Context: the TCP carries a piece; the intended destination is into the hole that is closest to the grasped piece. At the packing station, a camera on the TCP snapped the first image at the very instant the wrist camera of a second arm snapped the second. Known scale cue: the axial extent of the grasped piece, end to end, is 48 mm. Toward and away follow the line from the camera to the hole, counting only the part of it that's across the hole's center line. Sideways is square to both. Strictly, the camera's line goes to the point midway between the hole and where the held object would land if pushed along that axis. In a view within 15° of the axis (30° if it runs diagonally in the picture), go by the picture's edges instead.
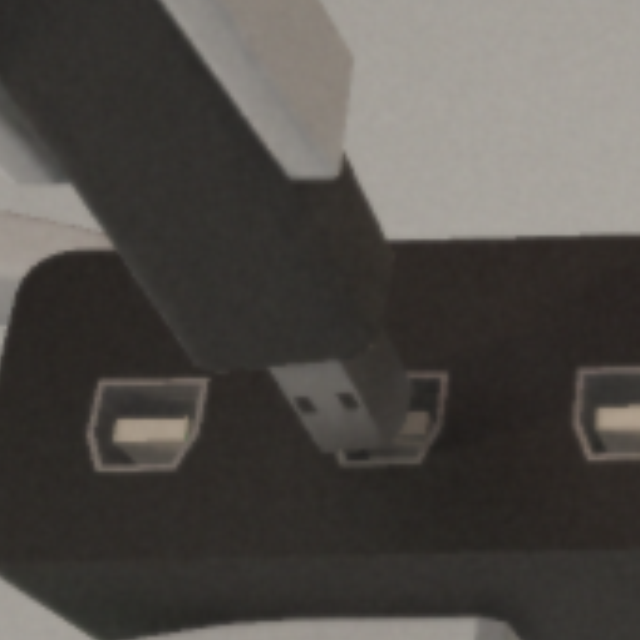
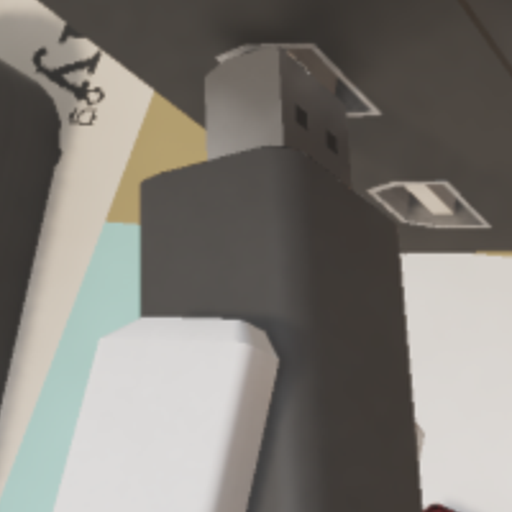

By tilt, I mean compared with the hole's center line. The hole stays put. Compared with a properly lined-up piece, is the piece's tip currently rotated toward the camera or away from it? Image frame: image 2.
The tip is rotated 9° away from the camera.
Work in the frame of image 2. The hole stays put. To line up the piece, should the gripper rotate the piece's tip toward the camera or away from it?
Rotate the tip 9° toward the camera.
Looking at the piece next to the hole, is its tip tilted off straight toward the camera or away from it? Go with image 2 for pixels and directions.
Its tip is tilted off away from the camera.
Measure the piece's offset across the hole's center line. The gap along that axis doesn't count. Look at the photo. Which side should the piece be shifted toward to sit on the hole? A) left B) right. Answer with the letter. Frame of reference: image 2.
B
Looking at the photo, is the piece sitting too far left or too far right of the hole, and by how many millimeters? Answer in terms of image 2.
Too far left, 2 mm
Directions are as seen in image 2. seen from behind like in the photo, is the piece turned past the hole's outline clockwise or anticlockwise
anticlockwise
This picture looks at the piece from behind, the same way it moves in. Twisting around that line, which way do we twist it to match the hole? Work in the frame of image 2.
Clockwise.
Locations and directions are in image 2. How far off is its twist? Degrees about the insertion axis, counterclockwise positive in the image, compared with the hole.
+4
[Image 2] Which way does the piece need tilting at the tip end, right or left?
Right
